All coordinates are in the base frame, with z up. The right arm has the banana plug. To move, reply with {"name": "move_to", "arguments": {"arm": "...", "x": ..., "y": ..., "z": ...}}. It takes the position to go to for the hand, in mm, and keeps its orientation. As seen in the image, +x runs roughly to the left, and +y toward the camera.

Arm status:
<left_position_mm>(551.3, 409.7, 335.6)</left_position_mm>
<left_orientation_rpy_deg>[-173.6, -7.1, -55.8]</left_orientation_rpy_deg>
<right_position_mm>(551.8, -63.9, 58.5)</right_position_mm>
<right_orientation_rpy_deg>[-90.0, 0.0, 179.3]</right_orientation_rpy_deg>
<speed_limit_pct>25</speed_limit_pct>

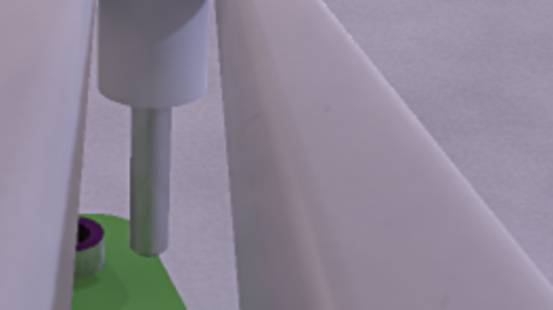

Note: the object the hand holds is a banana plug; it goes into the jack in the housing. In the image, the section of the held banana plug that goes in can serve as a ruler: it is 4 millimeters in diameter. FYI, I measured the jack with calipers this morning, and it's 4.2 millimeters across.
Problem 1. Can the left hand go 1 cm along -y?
{"name": "move_to", "arguments": {"arm": "left", "x": 551.3, "y": 399.7, "z": 335.6}}

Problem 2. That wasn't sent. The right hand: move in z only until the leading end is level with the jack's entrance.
{"name": "move_to", "arguments": {"arm": "right", "x": 551.8, "y": -63.9, "z": 58.3}}
